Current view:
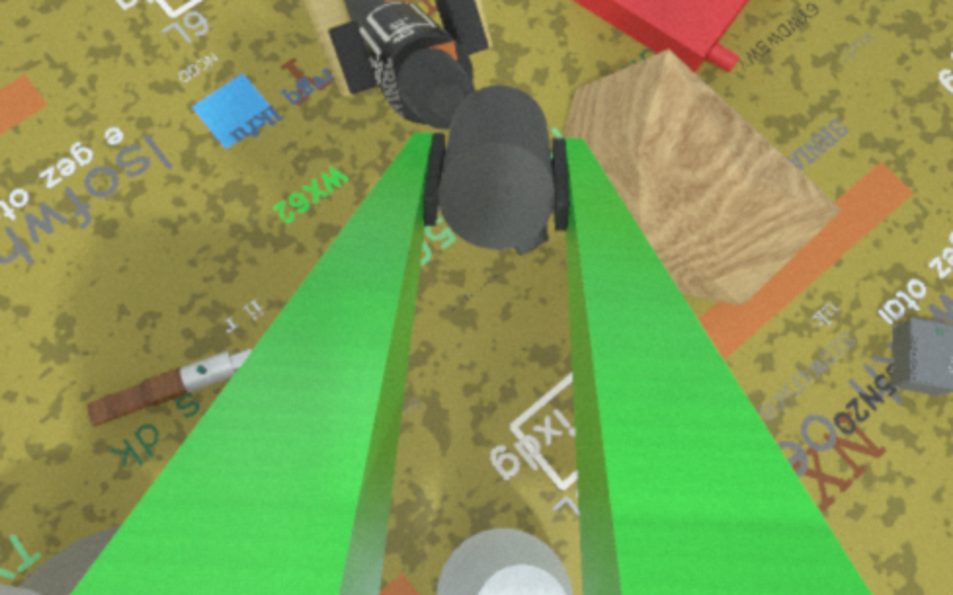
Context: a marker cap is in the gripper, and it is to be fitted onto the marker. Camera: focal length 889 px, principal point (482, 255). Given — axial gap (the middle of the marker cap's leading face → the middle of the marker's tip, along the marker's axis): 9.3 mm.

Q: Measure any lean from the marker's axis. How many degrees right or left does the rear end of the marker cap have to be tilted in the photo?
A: 18.7° right.
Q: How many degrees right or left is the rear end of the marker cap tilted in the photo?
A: 18.7° left.
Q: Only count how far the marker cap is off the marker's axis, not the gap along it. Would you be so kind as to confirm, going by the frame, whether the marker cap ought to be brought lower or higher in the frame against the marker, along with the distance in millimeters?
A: Higher, 1 mm
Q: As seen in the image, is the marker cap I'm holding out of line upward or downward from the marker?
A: downward
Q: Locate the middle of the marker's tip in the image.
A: (458, 113)
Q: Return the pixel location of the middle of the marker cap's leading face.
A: (499, 132)
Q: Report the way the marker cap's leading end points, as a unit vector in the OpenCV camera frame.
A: [0.03, -0.46, 0.89]
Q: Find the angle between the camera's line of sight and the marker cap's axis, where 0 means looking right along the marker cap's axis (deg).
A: 19.5 degrees
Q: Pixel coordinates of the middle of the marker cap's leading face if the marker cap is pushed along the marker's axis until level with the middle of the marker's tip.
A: (483, 116)
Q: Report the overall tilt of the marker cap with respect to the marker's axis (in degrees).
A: 18.7 degrees
